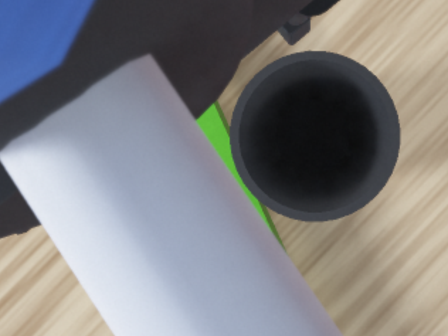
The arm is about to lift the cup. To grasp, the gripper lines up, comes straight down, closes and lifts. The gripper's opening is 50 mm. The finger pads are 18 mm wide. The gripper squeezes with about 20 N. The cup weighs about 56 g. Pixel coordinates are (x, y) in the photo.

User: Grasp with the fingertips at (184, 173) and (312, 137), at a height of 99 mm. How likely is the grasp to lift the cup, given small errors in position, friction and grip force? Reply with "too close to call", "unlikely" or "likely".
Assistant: too close to call
